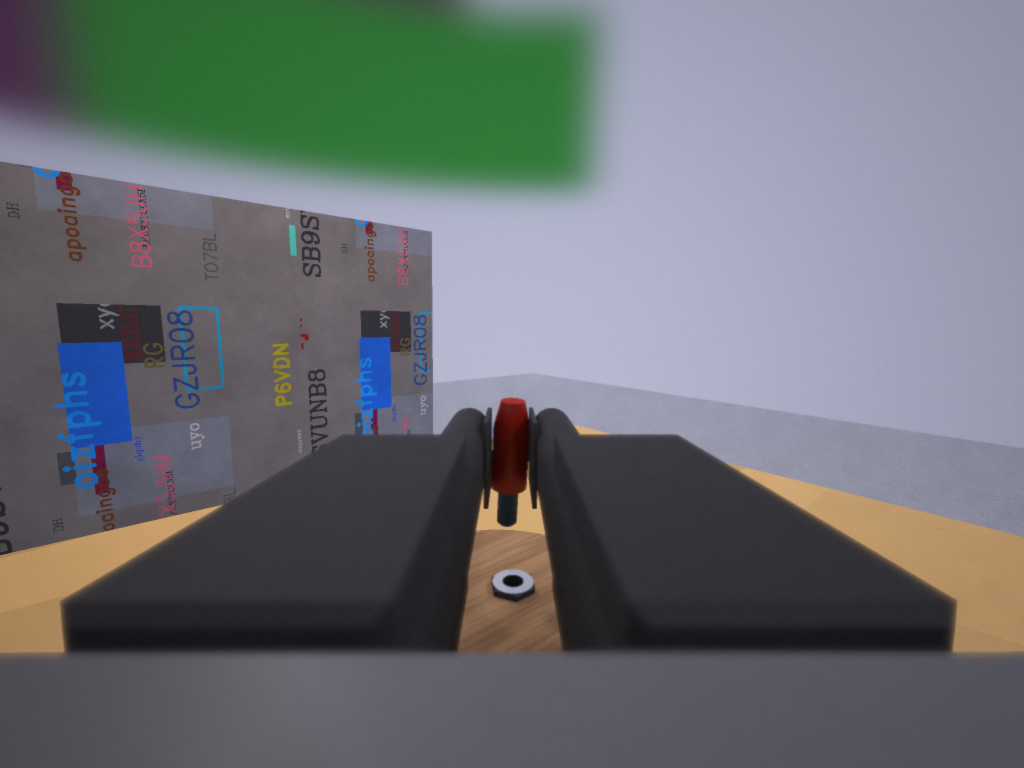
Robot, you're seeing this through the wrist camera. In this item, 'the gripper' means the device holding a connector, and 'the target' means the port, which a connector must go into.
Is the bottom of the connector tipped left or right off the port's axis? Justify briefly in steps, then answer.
Bottom at (506, 523)
30 mm back along its center line: (512, 418)
If it were straight, that would be at (508, 415)
The difference has a component of 3.7 px right
At about 3.84 px/mm, that's 3.7 / 3.84 = 1.0 mm
Its top leans asin(1.0 / 30) = 2° that way, so its bottom points left
Final answer: Left
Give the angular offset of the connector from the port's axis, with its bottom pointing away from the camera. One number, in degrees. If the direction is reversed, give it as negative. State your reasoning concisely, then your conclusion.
If it were straight, the connector would be seen about 64° from end-on
It's seen about 60° from end-on
Its top leans 64 - 60 = 4° toward the camera, so its bottom points away from the camera
Final answer: 4
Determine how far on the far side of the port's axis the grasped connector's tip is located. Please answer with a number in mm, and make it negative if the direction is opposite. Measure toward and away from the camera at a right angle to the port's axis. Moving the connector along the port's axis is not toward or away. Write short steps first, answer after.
Bottom at (506, 523), port at (513, 581)
Gap along the axis ≈ 15.6 mm
Pushed straight in, it lands at (505, 575)
Its miss has a component of 5.0 px away from the camera
Scale that way ≈ 2.11 px/mm
Offset = 5.0 / 2.11 = 2.4 mm
Final answer: 2.4
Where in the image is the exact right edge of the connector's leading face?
(513, 523)
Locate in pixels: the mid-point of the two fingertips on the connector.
(510, 443)
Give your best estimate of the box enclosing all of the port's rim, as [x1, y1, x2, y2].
[502, 574, 523, 587]
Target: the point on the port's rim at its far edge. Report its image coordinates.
(513, 574)
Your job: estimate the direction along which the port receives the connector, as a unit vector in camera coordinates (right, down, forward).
[-0.02, 0.99, 0.15]
